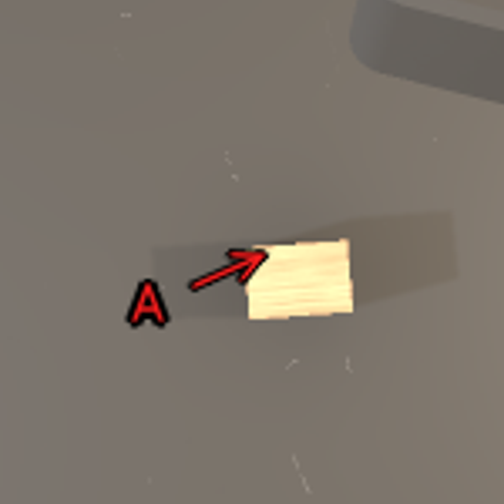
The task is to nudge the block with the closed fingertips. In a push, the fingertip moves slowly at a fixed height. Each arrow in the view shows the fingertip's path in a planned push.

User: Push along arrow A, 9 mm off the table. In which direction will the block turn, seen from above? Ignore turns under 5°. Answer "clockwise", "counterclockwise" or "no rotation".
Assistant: clockwise

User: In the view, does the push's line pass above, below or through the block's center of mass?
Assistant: Above it

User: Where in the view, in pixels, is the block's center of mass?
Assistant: (297, 279)

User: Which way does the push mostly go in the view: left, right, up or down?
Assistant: right

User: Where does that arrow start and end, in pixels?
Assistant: From (193, 285) to (261, 256)
